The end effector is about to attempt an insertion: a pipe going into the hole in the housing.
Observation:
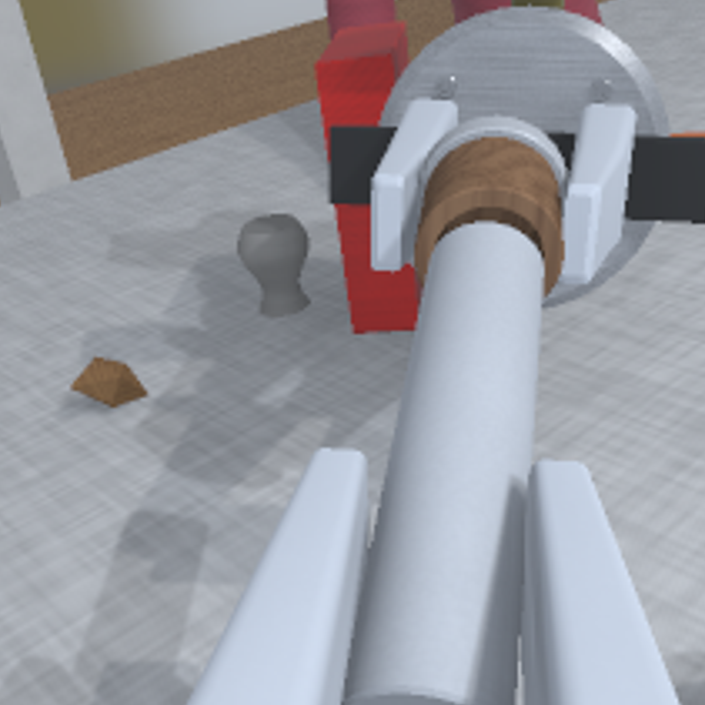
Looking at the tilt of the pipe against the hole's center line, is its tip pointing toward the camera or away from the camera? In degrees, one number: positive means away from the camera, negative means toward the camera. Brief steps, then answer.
Tip at [485, 271]
50 mm back along its center line: [444, 574]
If it were straight, that would be at [470, 530]
The difference has a component of 48.8 px away from the camera
At about 7.51 px/mm, that's 48.8 / 7.51 = 6.5 mm
Its back end leans asin(6.5 / 50) = 7° that way, so its tip points toward the camera
Answer: -7
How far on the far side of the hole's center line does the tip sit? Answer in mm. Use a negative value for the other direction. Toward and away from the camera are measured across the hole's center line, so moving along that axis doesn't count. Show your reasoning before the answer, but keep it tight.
Tip at [485, 271], hole at [488, 258]
Gap along the axis ≈ 23.9 mm
Pushed straight in, it lands at [490, 196]
Its miss has a component of 61.4 px toward the camera
Scale that way ≈ 5.97 px/mm
Offset = 61.4 / 5.97 = 10.3 mm
Answer: -10.3
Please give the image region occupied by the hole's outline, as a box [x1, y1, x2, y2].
[433, 206, 544, 305]
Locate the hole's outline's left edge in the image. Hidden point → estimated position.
[433, 256]
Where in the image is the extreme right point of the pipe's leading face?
[543, 275]
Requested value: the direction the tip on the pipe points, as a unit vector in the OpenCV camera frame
[0.18, -0.72, 0.67]
